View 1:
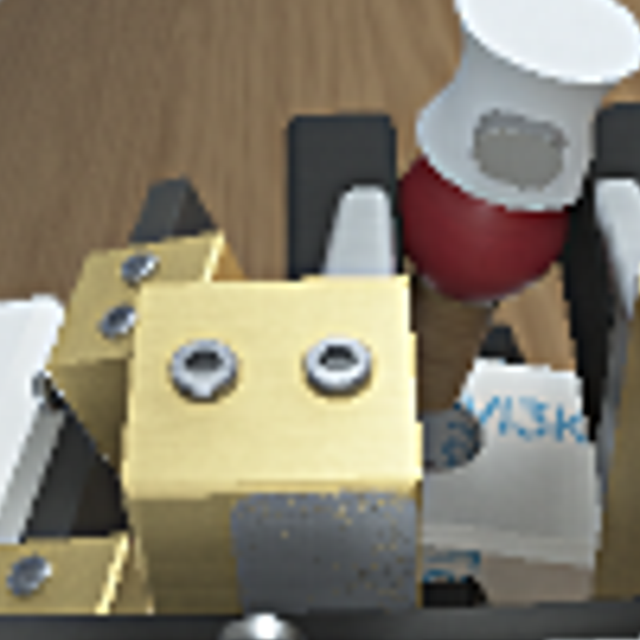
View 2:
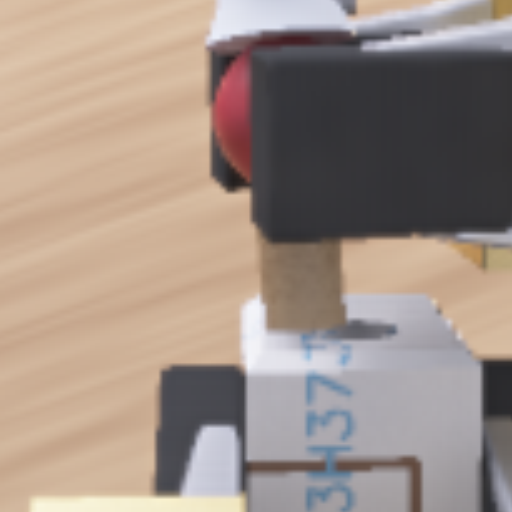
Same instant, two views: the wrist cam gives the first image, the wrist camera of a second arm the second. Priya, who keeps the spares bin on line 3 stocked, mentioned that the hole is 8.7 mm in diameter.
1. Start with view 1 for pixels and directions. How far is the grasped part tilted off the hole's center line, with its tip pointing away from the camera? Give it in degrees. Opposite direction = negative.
-4
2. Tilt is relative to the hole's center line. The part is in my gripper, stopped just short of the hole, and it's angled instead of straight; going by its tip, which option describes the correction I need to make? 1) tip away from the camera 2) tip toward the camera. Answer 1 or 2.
1
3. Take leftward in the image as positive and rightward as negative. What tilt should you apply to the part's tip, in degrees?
-9°
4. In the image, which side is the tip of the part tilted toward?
Left
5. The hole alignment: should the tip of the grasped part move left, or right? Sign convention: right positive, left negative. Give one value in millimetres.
2.0
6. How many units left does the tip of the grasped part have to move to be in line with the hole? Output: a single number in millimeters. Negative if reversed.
-2.0
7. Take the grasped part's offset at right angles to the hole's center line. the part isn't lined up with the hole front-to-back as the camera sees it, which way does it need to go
forward, toward the camera
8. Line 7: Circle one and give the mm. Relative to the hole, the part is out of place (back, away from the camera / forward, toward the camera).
Back, away from the camera, 5.0 mm
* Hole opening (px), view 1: [434, 432]
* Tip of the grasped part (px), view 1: [419, 382]
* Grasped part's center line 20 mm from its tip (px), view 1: [480, 219]
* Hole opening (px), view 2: [354, 330]
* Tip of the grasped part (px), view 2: [305, 328]
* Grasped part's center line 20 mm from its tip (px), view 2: [288, 121]
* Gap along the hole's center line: 0.8 mm
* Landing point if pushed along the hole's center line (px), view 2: [305, 336]
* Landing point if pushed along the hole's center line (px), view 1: [418, 388]
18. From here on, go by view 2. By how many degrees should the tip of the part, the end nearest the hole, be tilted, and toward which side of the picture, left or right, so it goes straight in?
4° to the left
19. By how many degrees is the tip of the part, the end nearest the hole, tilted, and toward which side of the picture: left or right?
4° to the right
